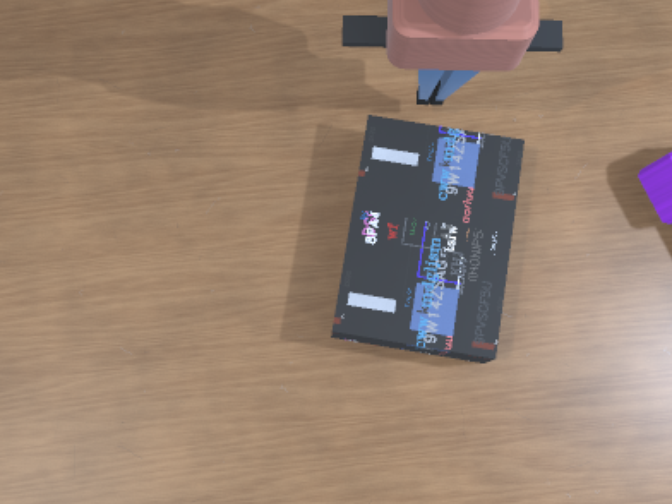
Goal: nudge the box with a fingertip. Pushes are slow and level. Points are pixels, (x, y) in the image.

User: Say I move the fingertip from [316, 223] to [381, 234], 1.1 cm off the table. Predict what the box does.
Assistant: It slides along with almost no turn.
